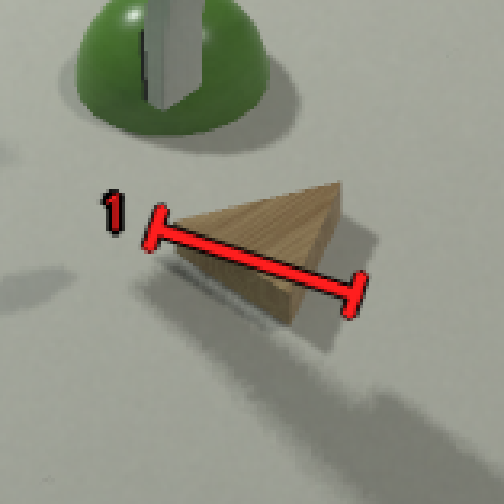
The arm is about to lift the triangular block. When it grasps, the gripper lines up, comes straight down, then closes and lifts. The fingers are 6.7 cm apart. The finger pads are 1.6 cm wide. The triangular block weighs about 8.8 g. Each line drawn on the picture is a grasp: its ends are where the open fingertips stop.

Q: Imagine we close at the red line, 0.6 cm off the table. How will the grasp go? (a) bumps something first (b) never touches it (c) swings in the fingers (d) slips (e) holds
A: e
